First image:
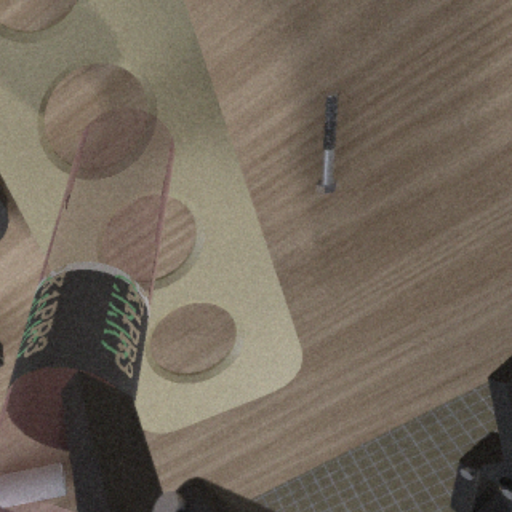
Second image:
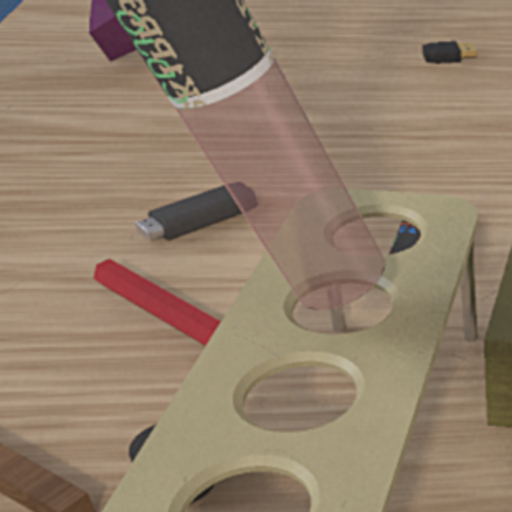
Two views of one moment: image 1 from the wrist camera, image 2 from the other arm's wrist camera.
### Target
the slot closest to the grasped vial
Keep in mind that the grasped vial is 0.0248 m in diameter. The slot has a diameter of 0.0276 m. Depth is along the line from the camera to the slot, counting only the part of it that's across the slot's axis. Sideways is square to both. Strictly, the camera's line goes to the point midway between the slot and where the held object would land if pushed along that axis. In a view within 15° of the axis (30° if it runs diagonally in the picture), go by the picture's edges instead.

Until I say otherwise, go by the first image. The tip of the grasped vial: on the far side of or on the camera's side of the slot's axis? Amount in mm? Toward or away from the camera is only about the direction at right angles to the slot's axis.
6.7 mm to the far side
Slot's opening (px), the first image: [97, 120]
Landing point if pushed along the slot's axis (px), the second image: [348, 315]
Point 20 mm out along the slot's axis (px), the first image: [106, 147]
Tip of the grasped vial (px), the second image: [343, 281]

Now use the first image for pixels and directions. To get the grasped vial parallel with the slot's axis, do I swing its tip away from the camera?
Yes

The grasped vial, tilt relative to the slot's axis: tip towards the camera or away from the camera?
Towards
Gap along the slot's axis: 11.1 mm
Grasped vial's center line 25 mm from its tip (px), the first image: [112, 210]
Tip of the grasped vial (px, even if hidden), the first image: [126, 151]

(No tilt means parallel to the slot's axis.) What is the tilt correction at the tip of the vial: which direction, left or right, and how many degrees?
Left, 18°

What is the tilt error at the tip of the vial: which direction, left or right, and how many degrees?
Right, 18°
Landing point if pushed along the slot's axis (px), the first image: [120, 137]
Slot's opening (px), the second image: [342, 300]
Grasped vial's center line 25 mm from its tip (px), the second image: [297, 204]
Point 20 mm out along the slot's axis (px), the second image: [332, 238]

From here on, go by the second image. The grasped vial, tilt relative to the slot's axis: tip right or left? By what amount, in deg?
19° right

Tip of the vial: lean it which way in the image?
Left
